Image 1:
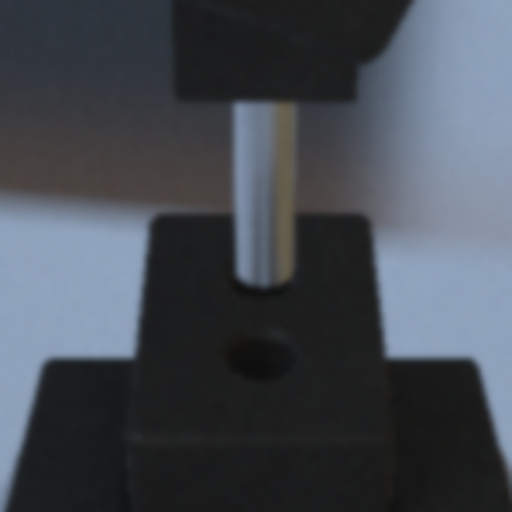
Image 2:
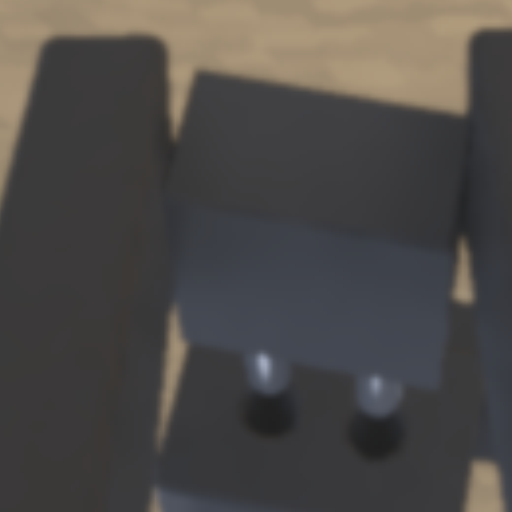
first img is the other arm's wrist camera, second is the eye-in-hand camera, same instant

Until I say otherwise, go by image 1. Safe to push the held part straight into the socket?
Yes. It's lined up and straight, so slide it straight in.
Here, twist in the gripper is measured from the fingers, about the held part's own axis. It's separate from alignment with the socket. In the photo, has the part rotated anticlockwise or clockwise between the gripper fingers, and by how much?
It has rotated 13° clockwise between the fingers.
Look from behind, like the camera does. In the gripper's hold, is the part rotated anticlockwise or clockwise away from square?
It's rotated clockwise by 13 degrees.
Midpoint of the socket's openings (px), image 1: [260, 312]
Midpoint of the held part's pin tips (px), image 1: [264, 230]
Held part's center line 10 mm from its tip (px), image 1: [265, 79]
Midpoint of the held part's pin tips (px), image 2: [323, 383]
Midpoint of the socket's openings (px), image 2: [323, 418]
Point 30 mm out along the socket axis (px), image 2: [318, 231]
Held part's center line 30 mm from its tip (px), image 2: [319, 178]
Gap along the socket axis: 6.1 mm
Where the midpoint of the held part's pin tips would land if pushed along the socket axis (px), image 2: [324, 415]
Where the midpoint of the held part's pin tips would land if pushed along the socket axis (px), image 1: [264, 312]
